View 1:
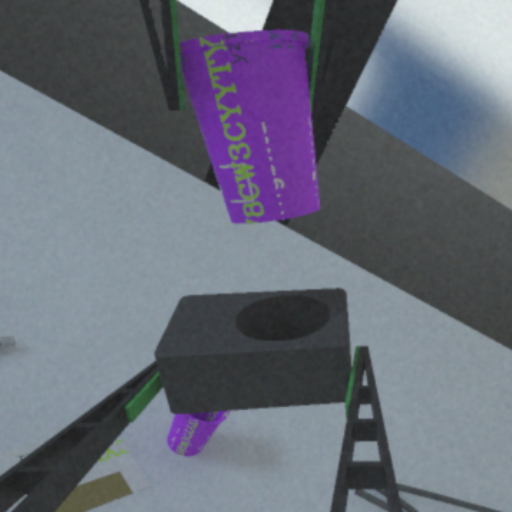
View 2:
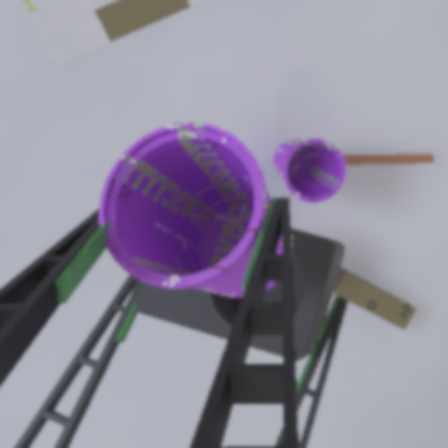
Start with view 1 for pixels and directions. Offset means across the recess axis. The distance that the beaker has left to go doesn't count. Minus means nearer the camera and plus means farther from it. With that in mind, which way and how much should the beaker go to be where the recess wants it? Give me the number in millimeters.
-10.0 mm

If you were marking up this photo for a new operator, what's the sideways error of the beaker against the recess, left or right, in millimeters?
Right, 1.6 mm

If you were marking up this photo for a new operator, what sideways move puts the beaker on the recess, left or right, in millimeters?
Left, 1.6 mm

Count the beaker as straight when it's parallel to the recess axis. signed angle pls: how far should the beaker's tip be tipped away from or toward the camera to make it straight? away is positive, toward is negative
+11°

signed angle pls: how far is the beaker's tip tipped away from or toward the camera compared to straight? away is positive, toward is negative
-11°

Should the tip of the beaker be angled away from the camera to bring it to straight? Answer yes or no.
yes

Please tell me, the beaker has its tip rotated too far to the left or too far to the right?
Too far to the right.

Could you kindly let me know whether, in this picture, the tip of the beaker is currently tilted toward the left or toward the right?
The tip is tilted toward the right.

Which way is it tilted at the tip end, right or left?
right
